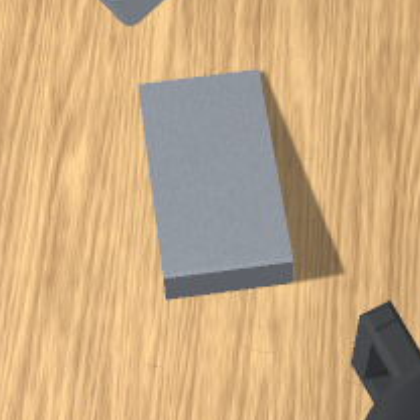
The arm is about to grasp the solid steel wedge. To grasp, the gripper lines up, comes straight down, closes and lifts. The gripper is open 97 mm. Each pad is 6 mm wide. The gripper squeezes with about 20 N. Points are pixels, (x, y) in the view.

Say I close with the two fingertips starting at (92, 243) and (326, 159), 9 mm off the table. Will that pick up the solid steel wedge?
Yes
